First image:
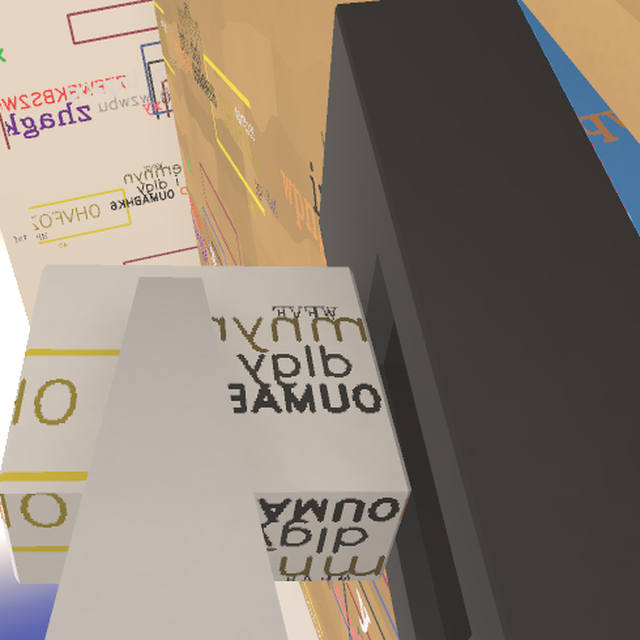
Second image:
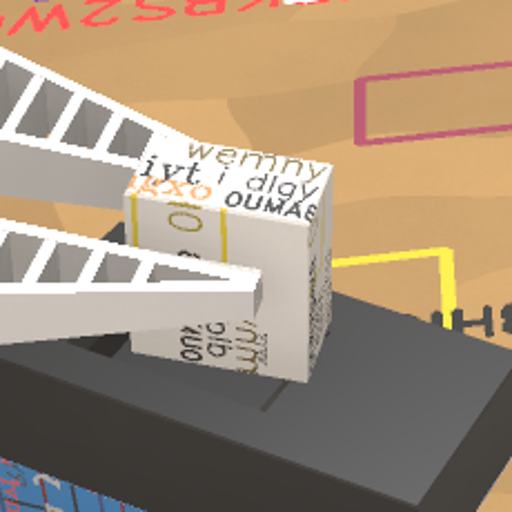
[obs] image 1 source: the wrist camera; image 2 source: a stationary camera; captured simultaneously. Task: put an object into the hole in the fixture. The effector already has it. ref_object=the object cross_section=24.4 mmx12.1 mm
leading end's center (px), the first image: x=366, y=410
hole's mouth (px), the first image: x=401, y=464
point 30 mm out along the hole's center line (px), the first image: x=42, y=494
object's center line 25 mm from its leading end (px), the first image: x=77, y=410
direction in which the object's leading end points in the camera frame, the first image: [1.00, 0.01, 0.05]
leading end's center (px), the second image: x=232, y=337
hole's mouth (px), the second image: x=200, y=337
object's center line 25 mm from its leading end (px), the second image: x=230, y=201
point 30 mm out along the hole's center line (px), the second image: x=200, y=157
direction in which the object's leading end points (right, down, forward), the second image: [-0.08, 0.83, 0.55]
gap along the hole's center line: 1.9 mm
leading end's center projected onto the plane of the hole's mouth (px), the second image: x=232, y=348
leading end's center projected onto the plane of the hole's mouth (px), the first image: x=389, y=408
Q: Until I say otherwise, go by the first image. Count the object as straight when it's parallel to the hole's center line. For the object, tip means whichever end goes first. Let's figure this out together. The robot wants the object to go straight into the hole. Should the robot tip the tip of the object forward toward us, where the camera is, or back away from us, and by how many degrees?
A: Forward toward us, 5 degrees.
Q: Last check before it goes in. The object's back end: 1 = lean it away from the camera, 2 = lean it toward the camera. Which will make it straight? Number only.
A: 1
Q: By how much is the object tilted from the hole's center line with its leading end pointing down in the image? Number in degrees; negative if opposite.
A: 4
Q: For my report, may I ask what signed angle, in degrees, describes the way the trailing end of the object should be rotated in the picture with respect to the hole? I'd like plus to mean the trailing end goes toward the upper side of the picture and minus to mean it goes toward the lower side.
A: -4°
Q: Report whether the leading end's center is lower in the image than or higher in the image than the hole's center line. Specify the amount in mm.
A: higher, 4.7 mm
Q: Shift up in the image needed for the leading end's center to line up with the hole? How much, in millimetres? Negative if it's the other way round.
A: -4.7
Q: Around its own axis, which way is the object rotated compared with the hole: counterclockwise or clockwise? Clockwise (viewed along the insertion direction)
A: counterclockwise
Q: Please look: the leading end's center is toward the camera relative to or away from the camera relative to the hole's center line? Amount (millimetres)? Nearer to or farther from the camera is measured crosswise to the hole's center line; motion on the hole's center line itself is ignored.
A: away, 2.0 mm
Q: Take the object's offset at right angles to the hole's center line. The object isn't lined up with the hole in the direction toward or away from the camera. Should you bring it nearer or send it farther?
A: Nearer
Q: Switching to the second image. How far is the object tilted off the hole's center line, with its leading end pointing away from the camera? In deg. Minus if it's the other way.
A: 6
